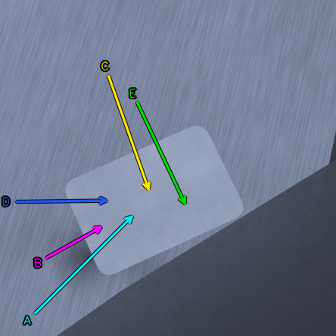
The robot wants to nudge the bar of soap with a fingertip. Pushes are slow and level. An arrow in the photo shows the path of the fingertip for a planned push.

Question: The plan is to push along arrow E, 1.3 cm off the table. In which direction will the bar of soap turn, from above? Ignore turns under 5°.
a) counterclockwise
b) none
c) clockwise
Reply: c
